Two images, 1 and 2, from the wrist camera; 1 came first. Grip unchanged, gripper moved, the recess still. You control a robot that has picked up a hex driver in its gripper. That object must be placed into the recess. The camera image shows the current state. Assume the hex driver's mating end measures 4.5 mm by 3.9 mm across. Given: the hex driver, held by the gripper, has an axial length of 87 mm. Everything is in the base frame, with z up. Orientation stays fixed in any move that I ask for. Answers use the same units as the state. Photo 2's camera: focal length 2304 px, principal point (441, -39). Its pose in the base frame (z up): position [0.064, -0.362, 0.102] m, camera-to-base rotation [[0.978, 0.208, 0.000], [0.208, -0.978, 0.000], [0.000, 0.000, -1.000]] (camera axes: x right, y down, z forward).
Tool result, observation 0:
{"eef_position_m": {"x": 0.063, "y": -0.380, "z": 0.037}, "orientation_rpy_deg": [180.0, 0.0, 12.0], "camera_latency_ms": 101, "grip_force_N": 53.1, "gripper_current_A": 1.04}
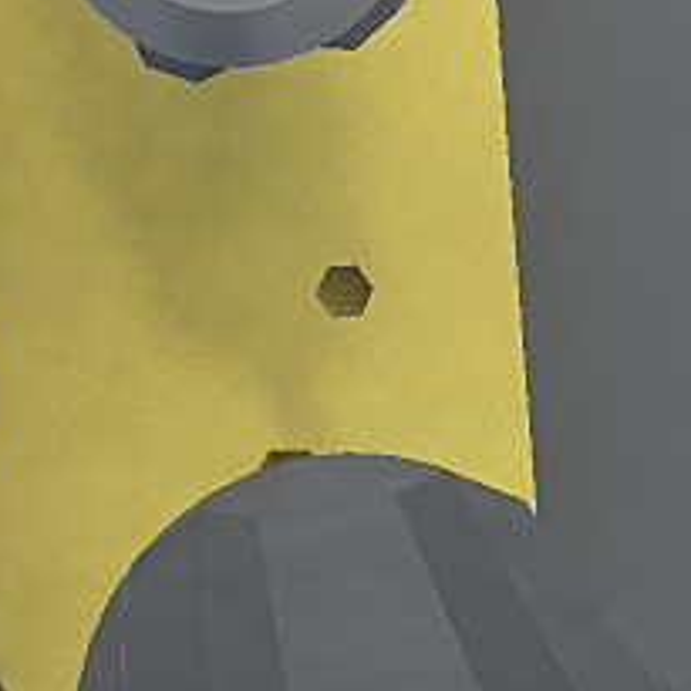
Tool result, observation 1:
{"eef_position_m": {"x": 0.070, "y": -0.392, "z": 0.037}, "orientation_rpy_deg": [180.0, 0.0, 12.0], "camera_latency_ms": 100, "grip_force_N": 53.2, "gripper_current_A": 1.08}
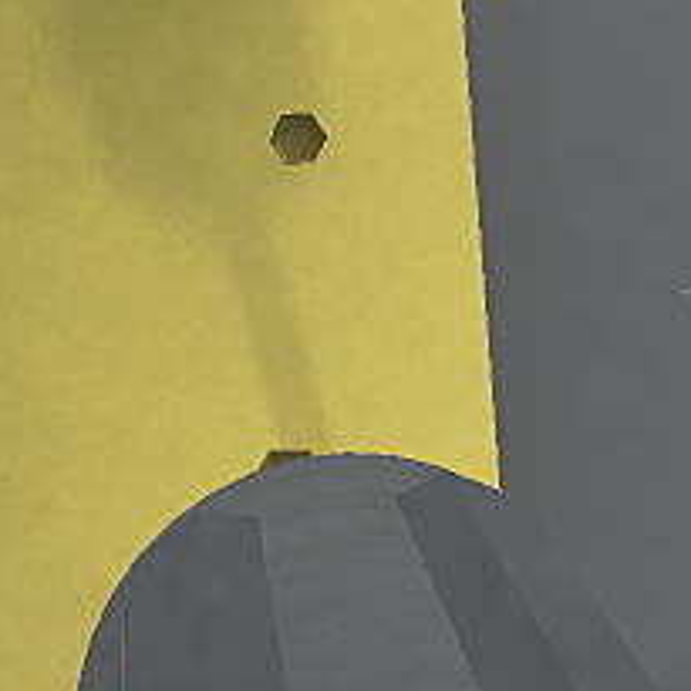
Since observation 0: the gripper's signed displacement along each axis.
{"x": 0.007, "y": -0.012, "z": 0.000}

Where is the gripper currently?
{"x": 0.070, "y": -0.392, "z": 0.037}

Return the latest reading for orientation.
[180.0, 0.0, 12.0]

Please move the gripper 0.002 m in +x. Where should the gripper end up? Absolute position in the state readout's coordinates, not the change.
{"x": 0.072, "y": -0.392, "z": 0.037}
